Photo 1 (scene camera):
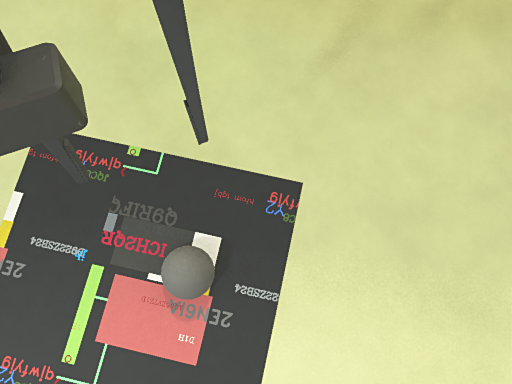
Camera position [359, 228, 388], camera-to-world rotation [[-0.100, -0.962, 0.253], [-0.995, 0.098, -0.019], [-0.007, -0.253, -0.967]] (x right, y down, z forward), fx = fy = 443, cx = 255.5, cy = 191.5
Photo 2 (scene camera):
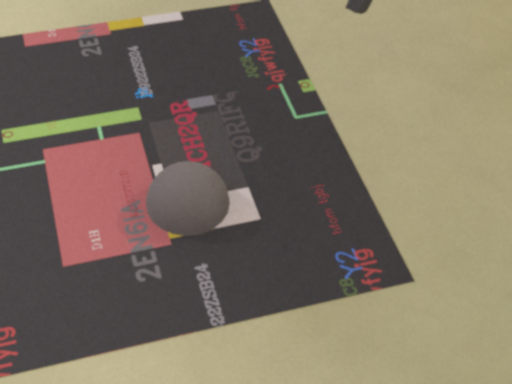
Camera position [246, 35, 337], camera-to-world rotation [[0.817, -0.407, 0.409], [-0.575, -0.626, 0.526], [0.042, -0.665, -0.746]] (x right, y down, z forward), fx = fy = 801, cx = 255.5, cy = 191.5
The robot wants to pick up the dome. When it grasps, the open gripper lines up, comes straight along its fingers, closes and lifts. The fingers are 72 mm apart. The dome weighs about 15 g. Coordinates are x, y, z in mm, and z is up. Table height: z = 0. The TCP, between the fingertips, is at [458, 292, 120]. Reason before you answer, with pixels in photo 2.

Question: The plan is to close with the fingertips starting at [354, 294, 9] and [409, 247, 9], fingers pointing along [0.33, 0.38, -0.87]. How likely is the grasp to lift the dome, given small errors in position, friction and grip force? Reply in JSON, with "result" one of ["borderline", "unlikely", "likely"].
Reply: Open fingertips: [115, 214] and [250, 228]
Their height above the table: 9 mm
Way in: clear.
The fingers overlap it by 3 mm from their tips.
They only catch its edge, so the first finger pushes it aside.
Answer: {"result": "unlikely"}
